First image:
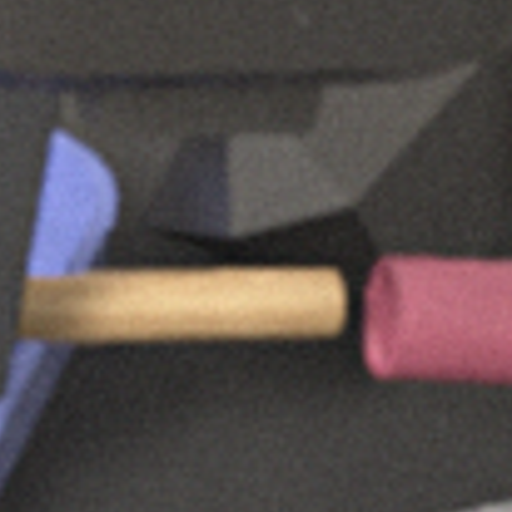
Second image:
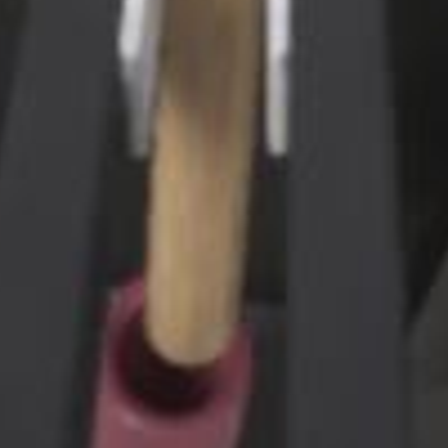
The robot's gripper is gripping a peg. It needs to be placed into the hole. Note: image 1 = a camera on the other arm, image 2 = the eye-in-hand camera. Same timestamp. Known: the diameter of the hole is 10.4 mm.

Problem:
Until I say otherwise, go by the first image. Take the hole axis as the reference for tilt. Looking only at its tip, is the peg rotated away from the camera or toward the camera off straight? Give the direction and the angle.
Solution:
Away from the camera, 5°
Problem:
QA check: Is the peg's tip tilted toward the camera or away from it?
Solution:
The tip is tilted 5° away from the camera.
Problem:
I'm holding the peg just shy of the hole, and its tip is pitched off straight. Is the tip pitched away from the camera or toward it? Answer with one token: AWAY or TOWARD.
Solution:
AWAY
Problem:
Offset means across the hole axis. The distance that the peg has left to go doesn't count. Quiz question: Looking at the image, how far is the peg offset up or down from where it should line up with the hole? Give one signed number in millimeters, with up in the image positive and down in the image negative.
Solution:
+1 mm
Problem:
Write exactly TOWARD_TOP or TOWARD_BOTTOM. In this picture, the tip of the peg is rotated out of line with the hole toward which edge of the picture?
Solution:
TOWARD_TOP
